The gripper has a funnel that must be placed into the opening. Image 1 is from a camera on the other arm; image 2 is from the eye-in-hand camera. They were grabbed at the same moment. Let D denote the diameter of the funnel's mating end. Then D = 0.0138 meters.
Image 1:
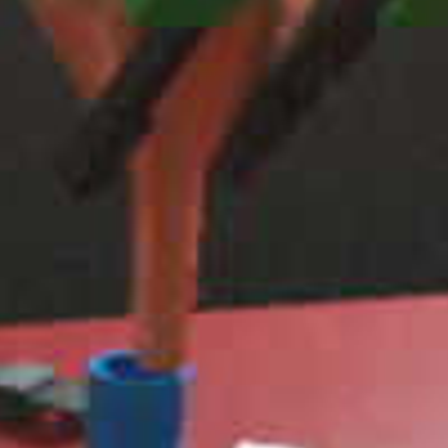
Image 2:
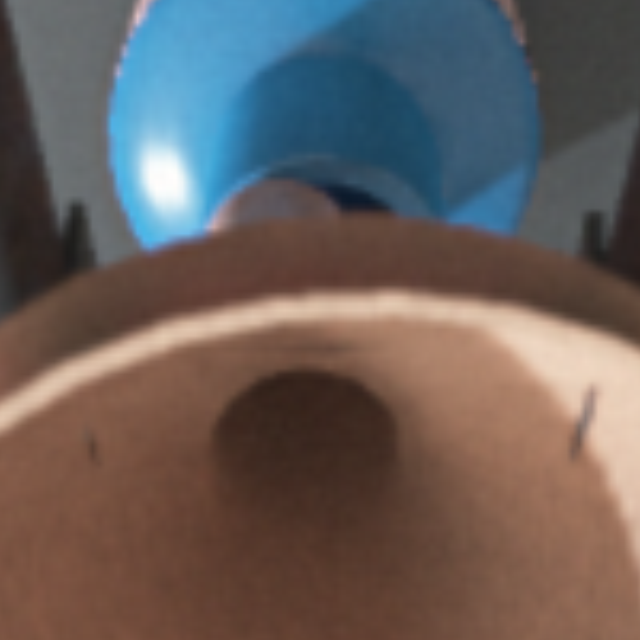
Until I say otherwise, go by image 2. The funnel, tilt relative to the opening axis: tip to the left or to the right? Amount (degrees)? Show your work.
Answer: Tip at [278, 249]
50 mm back along its center line: [317, 542]
If it were straight, that would be at [254, 558]
The difference has a component of 61.6 px to the right
At about 17.52 px/mm, that's 61.6 / 17.52 = 3.5 mm
Its tail end leans asin(3.5 / 50) = 4° that way, so its tip points to the left
Answer: left, 4 degrees
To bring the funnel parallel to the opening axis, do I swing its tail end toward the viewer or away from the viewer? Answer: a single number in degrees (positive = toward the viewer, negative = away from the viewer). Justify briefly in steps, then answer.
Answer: Tip at [278, 249]
50 mm back along its center line: [317, 542]
If it were straight, that would be at [254, 558]
The difference has a component of 18.3 px toward the viewer
At about 15.46 px/mm, that's 18.3 / 15.46 = 1.2 mm
Its tail end leans asin(1.2 / 50) = 1° that way, so its tip points away from the viewer
Answer: -1
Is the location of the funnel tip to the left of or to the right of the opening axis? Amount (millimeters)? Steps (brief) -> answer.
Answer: Tip at [278, 249], opening at [322, 283]
Gap along the axis ≈ 1.8 mm
Pushed straight in, it lands at [278, 241]
Its miss has a component of 45.7 px to the left
Scale that way ≈ 12.84 px/mm
Offset = 45.7 / 12.84 = 3.6 mm
Answer: left, 3.6 mm
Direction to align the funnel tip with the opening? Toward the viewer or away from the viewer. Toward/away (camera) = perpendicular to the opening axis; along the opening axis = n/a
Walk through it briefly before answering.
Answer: Image 2: tip at [278, 249], opening at [322, 283]
Image 1: tip at [162, 361], opening at [138, 366]
Let g be the gap along the axis, d the offset away from image 2's camera, and s the offset to the right in image 2
s ≈ -3.6 mm
In image 2 it looks -2.4 mm out along the axis: 0.36 g + 0.93 d + 0.03 s = -2.4
In image 1 it looks 1.3 mm out along the axis: 0.95 g + 0.29 d - 0.15 s = 1.3
Solving: g = 1.8 mm, d = -3.1 mm
Answer: away
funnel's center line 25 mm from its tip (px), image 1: [164, 240]
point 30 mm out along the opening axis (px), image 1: [148, 220]
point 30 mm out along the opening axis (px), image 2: [318, 448]
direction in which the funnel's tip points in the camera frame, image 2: [-0.10, -0.52, 0.85]
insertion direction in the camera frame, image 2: [-0.02, -0.53, 0.85]
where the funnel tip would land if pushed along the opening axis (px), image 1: [161, 370]
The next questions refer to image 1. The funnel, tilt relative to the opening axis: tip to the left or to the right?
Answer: right
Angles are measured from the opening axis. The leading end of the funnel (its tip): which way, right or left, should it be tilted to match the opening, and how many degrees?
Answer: Left, 3°
